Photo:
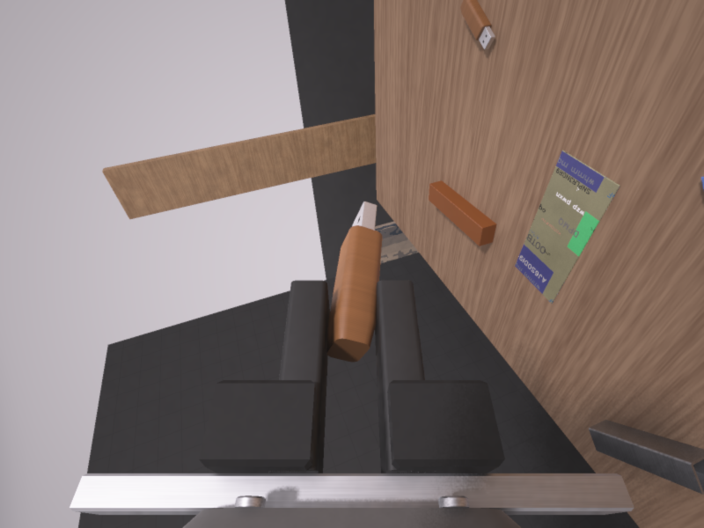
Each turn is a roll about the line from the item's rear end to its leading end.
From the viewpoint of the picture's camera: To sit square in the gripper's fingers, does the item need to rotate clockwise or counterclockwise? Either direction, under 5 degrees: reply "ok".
Counterclockwise
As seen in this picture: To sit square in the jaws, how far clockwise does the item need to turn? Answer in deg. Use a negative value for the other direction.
-18.4
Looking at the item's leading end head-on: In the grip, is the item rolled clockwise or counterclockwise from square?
Counterclockwise
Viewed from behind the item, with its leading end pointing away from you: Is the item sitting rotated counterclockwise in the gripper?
No
